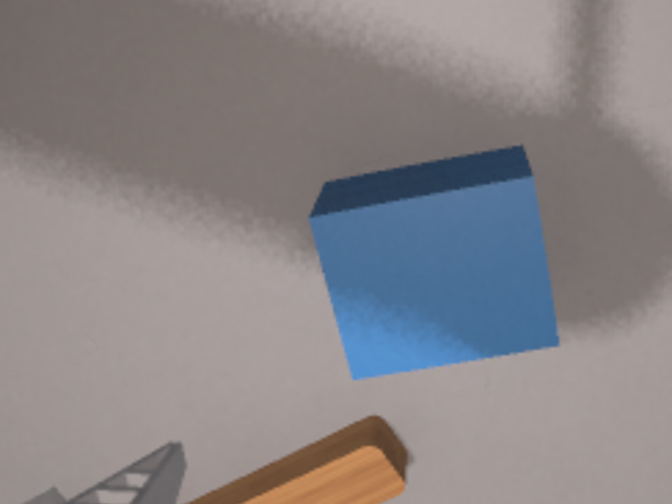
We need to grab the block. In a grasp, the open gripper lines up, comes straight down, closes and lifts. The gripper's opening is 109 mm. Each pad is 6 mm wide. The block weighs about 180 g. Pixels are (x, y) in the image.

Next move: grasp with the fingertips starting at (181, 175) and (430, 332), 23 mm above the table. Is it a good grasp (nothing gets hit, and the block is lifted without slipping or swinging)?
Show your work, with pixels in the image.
Way in: a finger hits the block at (440, 354).
Answer: No.
